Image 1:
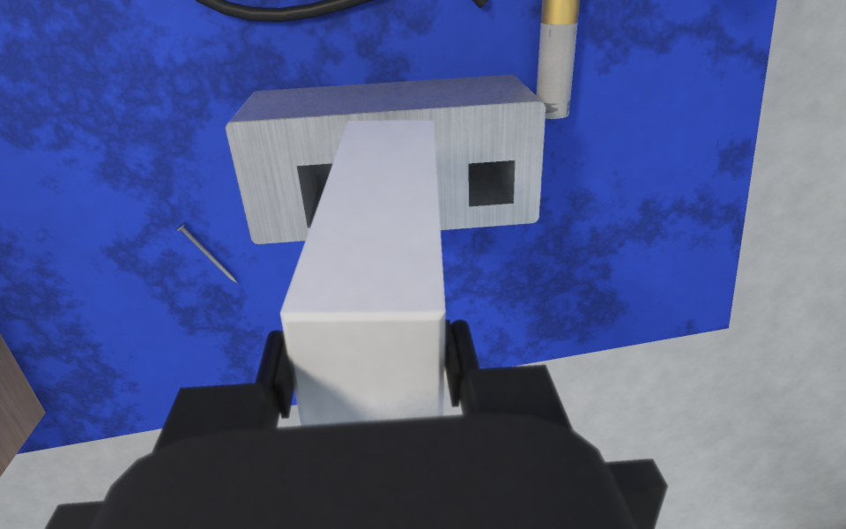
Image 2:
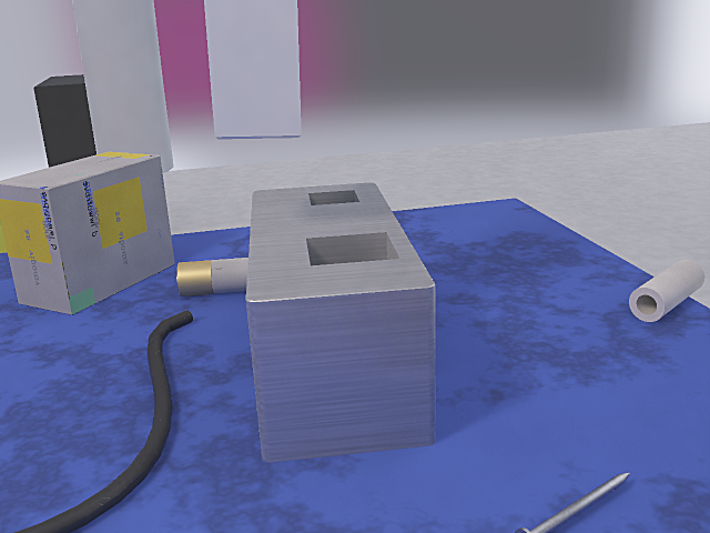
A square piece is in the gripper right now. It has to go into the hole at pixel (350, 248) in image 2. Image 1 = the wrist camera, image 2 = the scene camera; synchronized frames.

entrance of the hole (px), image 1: (335, 195)
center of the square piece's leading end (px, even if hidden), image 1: (392, 159)
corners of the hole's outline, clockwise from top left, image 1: (296, 165), (365, 161), (372, 222), (307, 227)
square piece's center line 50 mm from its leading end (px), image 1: (385, 219)
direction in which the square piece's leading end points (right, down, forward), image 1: [-0.01, -0.53, 0.85]
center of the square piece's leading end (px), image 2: (260, 129)
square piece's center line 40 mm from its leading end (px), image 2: (254, 20)
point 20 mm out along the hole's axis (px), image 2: (348, 196)
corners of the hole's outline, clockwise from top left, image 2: (305, 238), (386, 232), (400, 258), (310, 265)
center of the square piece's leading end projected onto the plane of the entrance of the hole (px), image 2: (269, 231)
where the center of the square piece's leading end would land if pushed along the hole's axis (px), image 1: (390, 128)

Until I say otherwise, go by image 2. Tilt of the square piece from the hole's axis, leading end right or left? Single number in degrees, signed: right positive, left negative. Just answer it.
-2

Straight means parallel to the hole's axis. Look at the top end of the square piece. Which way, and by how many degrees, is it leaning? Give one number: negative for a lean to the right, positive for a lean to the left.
-2°

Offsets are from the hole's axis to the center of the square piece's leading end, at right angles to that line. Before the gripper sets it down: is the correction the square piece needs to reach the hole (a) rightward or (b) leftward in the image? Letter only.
a

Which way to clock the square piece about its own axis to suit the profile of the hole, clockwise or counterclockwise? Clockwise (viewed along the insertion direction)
counterclockwise

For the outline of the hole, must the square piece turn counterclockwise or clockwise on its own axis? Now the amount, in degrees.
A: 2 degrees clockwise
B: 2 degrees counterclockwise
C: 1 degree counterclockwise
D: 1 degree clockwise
B

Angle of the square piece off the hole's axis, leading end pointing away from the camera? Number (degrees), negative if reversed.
4

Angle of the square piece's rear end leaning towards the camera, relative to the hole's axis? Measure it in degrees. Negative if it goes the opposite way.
4

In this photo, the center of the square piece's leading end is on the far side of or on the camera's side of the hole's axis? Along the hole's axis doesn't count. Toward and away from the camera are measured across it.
far side

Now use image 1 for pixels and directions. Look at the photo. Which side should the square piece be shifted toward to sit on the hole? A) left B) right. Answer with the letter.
A

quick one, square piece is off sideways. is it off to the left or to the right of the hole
to the right
